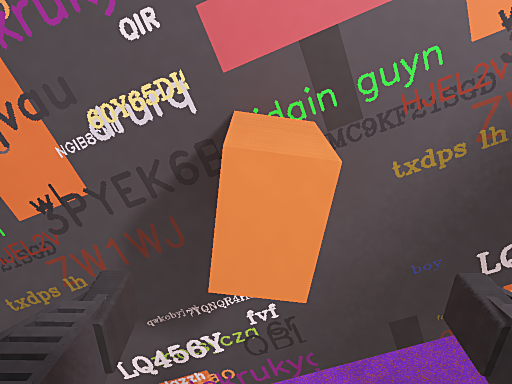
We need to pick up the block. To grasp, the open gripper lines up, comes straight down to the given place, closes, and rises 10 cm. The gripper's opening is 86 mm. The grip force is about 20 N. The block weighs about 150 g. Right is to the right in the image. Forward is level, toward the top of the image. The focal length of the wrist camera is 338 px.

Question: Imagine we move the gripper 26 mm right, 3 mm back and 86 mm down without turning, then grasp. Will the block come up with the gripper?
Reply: No

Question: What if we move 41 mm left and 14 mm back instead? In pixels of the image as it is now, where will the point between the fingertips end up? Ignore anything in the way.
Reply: (150, 333)

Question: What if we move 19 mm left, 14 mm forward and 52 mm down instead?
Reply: (233, 179)

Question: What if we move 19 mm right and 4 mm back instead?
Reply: (359, 306)

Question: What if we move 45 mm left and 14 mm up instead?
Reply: (107, 335)

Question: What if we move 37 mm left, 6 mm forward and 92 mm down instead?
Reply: (204, 163)
